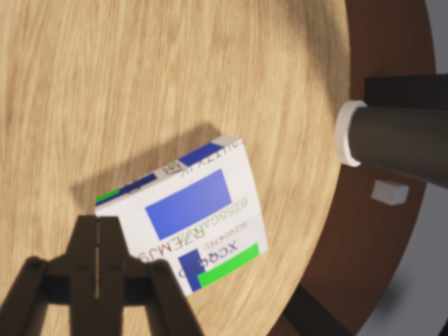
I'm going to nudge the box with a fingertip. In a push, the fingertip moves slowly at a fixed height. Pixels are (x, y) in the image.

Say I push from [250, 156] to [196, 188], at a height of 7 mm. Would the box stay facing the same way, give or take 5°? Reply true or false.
false
